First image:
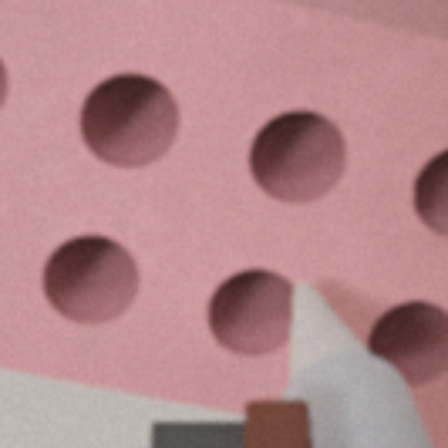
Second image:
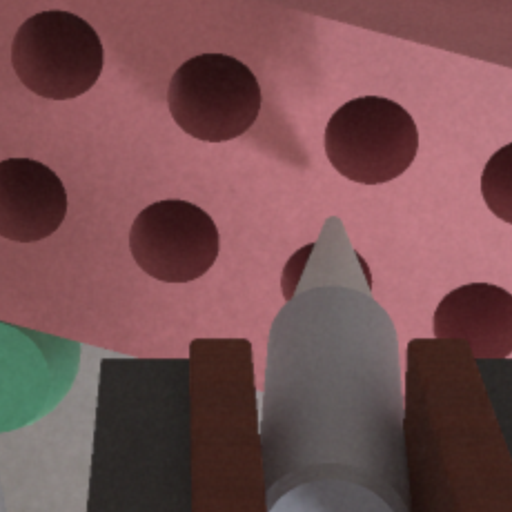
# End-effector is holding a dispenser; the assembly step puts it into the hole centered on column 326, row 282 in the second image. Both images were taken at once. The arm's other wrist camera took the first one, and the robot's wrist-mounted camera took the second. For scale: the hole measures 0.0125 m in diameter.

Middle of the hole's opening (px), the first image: [298, 157]
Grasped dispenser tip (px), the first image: [303, 291]
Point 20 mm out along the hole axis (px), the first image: [320, 212]
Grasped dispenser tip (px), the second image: [333, 224]
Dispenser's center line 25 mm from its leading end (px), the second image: [332, 311]
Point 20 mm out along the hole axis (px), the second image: [325, 351]
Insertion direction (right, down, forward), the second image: [0.09, -0.31, 0.95]
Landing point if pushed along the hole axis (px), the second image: [333, 191]
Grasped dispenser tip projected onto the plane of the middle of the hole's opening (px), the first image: [292, 257]
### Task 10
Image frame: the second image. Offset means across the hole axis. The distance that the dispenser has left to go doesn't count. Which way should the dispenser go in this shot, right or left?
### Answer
It should go left.
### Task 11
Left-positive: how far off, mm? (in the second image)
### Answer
-0.8 mm
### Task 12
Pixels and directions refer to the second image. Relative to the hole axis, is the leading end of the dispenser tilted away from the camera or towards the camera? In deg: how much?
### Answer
0 degrees
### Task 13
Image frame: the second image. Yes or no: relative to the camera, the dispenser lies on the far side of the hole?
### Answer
No
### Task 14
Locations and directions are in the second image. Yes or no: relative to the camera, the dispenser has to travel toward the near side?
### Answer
No
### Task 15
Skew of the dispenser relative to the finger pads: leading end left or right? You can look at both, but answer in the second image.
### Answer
Right
